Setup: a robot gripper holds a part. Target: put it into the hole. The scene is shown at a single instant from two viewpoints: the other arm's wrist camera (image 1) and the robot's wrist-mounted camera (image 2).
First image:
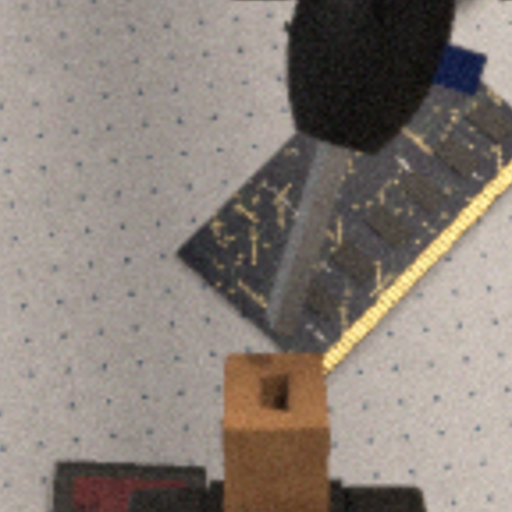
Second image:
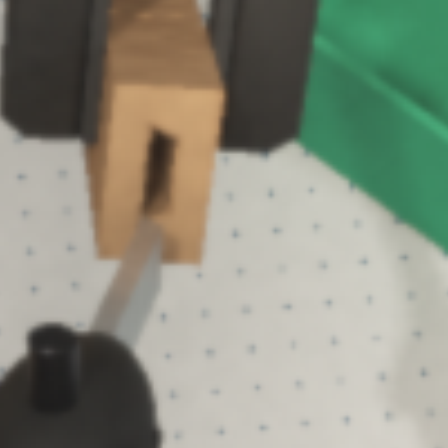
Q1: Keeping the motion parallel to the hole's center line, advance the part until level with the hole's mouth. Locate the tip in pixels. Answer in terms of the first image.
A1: (277, 364)
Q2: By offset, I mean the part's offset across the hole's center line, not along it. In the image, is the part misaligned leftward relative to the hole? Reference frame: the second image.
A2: Yes
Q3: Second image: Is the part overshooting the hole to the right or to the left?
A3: left
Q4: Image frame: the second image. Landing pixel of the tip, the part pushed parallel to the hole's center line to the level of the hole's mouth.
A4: (148, 235)
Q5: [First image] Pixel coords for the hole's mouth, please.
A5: (275, 389)
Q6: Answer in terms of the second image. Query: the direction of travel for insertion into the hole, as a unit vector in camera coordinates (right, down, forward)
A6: [-0.05, -0.52, 0.85]
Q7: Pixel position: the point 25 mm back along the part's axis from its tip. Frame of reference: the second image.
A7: (74, 426)
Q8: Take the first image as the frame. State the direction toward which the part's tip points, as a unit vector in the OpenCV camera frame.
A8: [-0.29, 0.91, 0.29]
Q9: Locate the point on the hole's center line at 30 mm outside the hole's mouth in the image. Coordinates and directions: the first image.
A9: (273, 66)
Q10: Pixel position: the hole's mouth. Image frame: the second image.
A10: (159, 177)
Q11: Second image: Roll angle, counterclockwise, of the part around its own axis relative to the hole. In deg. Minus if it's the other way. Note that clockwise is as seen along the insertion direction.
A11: 4
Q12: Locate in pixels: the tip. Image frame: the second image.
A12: (152, 254)
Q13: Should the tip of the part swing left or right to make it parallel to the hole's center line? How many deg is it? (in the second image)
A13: Left, 20 deg
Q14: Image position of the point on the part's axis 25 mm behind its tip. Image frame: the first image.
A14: (359, 64)
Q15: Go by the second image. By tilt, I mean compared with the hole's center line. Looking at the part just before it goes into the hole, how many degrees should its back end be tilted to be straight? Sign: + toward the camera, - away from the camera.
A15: +6°
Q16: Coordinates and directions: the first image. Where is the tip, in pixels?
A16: (277, 324)
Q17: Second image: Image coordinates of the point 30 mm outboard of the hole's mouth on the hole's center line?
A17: (190, 331)
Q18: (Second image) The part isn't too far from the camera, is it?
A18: Yes, it is.
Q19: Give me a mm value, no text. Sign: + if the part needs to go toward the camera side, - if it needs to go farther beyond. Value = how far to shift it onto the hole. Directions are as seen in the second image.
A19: 5.3
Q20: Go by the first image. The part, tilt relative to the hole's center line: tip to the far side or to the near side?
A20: Near side
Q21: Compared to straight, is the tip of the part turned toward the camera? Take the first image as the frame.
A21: Yes
